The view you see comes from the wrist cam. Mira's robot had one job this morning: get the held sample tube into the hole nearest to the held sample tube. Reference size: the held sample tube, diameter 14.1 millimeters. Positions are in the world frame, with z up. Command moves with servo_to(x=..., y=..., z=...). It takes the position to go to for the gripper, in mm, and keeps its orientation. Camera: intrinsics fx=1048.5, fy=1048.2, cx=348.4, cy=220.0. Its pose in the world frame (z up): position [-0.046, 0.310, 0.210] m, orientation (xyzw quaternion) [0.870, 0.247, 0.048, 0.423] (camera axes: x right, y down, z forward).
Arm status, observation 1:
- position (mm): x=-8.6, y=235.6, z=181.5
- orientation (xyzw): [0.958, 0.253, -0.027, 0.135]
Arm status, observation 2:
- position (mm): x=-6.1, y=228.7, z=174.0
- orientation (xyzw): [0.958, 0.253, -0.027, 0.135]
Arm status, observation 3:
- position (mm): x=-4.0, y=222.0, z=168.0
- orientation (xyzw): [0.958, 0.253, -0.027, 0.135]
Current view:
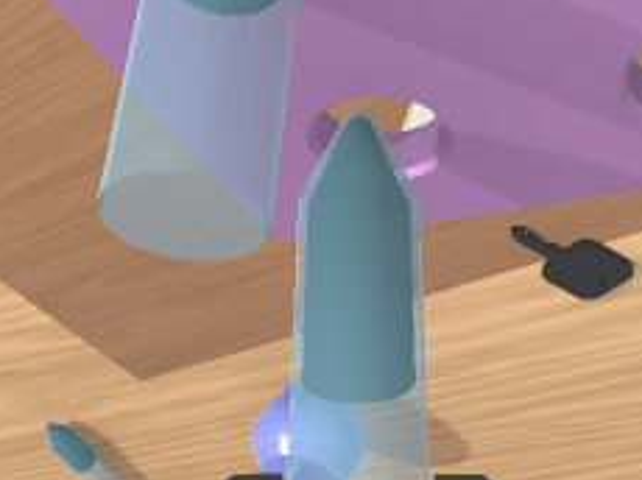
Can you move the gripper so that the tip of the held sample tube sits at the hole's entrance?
servo_to(x=0.5, y=218.9, z=166.8)
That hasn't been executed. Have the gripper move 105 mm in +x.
servo_to(x=101.0, y=222.0, z=168.0)
